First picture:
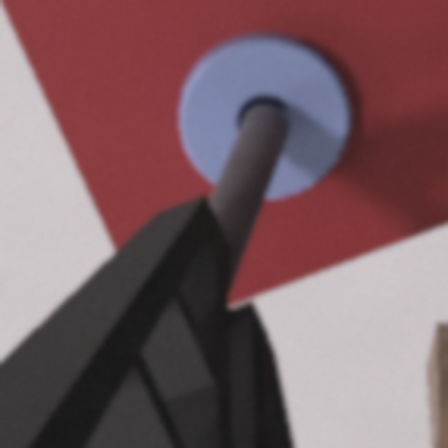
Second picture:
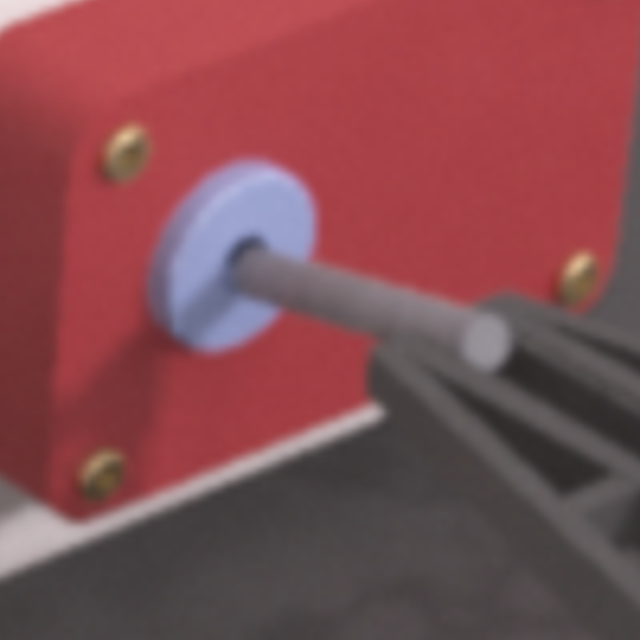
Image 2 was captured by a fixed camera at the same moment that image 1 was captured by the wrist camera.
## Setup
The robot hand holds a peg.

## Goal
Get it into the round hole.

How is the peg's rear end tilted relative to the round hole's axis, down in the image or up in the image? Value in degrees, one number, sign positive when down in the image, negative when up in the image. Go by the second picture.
-9

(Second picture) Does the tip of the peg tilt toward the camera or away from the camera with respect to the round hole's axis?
Away

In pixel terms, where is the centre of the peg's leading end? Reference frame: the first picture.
(266, 126)

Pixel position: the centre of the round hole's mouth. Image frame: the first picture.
(264, 121)

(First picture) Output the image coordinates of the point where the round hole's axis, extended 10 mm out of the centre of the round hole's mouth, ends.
(269, 154)

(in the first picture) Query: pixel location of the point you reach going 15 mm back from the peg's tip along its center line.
(234, 208)

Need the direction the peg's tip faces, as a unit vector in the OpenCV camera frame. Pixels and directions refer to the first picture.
[0.26, -0.46, 0.85]

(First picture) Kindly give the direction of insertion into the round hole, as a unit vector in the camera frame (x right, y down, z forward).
[0.02, -0.26, 0.97]

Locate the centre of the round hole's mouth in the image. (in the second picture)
(243, 264)

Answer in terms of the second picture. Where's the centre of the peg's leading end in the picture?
(256, 273)

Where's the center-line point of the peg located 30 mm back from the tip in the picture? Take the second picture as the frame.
(457, 334)

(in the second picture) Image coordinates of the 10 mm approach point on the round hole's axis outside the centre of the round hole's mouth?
(318, 312)

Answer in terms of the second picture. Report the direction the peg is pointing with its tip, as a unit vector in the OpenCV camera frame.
[-0.45, -0.27, 0.85]

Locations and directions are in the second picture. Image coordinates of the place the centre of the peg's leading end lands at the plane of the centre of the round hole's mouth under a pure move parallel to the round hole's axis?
(243, 265)

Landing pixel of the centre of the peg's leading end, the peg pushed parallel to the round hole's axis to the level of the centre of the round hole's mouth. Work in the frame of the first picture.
(265, 120)
